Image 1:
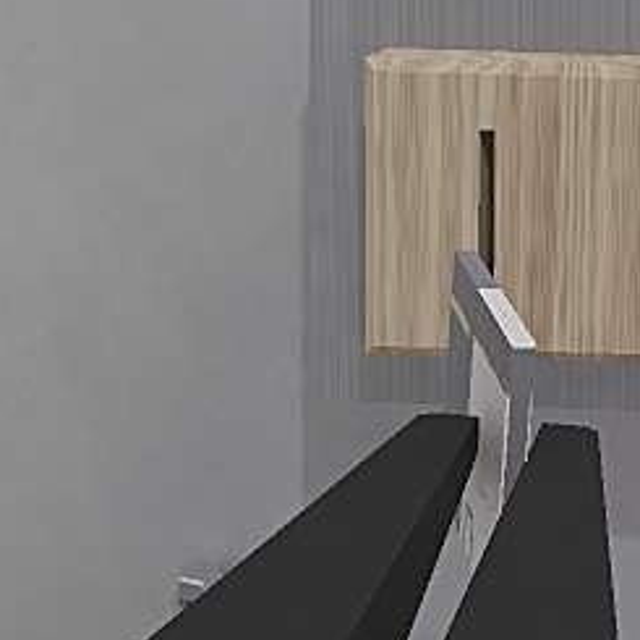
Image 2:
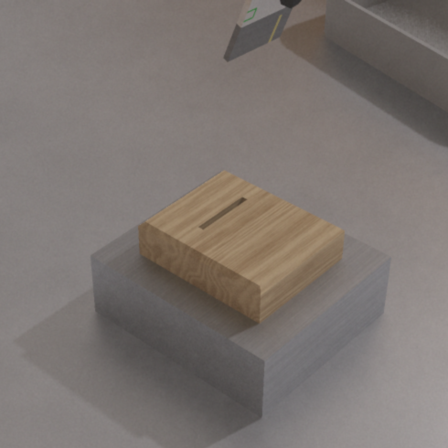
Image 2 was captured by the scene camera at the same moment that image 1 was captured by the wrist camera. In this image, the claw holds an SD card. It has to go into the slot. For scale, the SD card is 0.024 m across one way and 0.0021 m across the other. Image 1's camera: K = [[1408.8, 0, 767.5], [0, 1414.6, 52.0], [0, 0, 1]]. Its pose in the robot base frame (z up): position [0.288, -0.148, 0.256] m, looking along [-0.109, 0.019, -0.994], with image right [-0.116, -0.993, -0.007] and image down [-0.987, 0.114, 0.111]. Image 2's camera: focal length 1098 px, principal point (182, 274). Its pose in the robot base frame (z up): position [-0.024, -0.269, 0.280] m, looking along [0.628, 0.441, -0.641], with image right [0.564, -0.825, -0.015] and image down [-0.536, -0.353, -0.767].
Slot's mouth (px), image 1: (486, 208)
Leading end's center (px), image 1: (456, 361)
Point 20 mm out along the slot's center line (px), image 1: (457, 239)
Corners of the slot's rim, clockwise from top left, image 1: (479, 129), (495, 130), (494, 285), (478, 285)
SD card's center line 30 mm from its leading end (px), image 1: (509, 475)
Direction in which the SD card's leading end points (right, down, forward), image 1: [-0.35, -0.12, 0.93]
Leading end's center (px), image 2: (251, 47)
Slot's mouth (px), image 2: (223, 212)
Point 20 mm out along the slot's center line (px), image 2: (223, 167)
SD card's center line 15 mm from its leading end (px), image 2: (266, 12)
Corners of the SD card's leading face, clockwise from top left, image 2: (222, 58), (275, 33), (279, 37), (227, 62)
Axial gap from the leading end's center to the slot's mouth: 70.5 mm
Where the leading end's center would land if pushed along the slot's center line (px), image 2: (246, 225)
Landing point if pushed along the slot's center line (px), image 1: (559, 211)

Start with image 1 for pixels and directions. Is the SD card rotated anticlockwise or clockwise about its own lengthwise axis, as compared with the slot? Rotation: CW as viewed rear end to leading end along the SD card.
Clockwise

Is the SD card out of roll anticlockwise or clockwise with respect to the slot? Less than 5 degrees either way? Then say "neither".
neither

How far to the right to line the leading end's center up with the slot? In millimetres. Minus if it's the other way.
-11.3

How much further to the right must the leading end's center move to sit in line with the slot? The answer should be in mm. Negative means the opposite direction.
-11.3

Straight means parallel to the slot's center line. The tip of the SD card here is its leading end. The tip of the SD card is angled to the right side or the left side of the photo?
It is angled to the left side.

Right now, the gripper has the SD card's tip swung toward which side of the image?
Left
